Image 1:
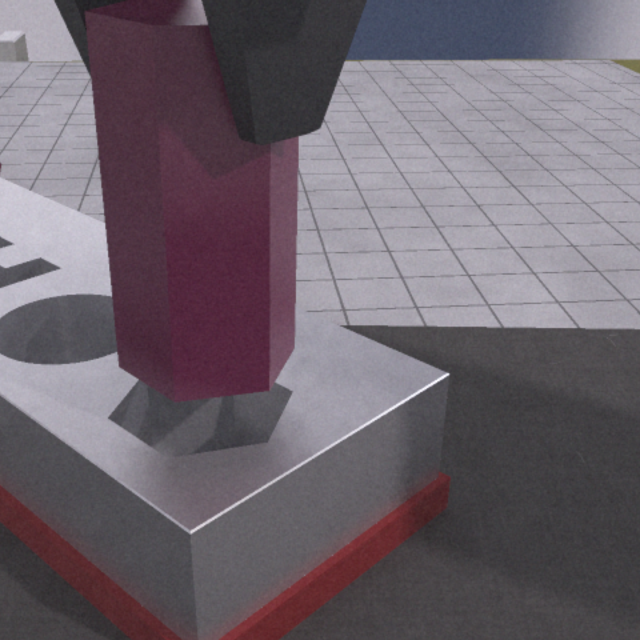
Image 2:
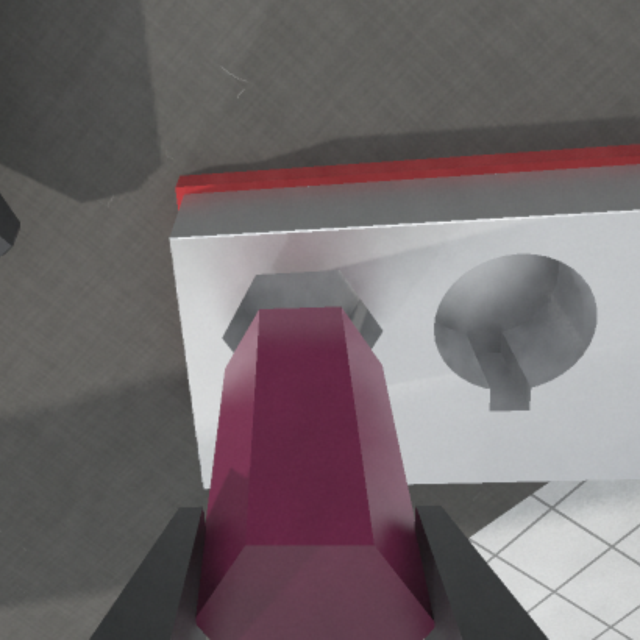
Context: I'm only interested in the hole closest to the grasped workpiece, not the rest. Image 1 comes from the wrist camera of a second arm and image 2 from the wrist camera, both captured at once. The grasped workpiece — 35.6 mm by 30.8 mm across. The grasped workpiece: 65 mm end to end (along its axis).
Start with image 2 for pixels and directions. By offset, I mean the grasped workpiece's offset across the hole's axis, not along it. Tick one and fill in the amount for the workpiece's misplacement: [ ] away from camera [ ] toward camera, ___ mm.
Away from camera, 2.2 mm

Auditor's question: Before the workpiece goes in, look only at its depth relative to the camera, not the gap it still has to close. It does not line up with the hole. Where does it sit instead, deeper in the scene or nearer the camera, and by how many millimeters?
Deeper in the scene, 2.2 mm
